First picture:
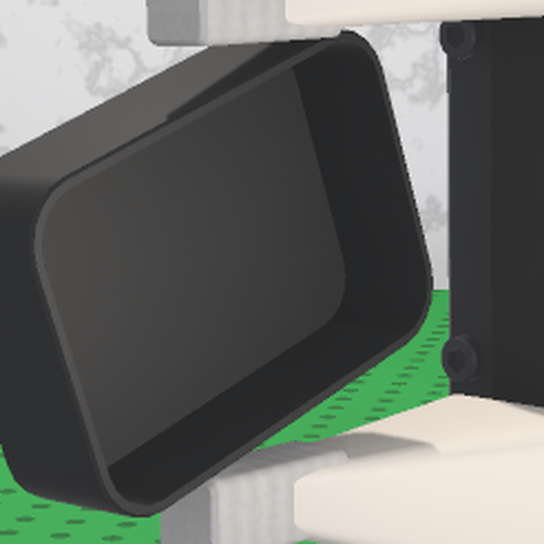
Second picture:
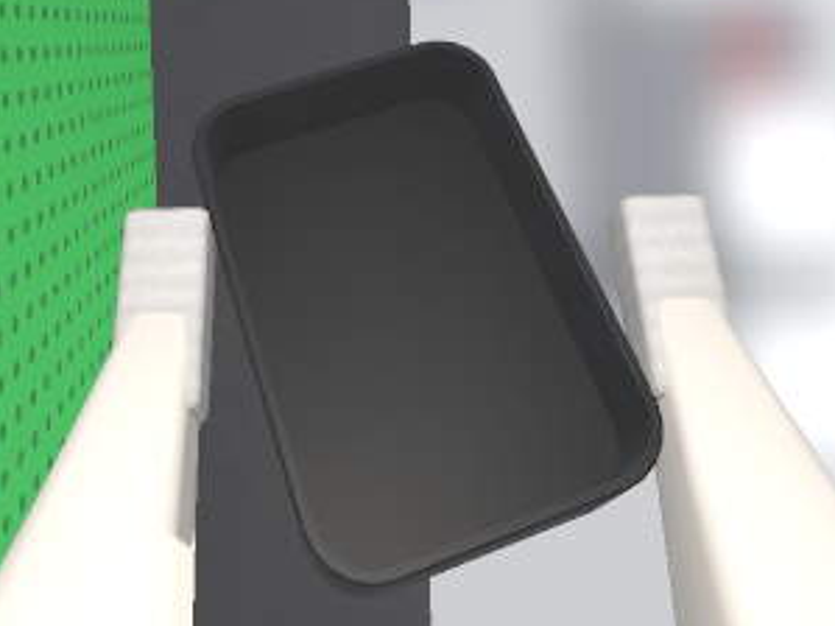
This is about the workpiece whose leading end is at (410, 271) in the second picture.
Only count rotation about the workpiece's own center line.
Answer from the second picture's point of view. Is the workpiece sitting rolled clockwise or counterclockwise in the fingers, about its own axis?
Counterclockwise
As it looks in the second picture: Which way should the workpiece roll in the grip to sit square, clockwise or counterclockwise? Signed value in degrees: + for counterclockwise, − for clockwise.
-18
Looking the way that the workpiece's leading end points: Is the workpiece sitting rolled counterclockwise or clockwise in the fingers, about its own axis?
Clockwise
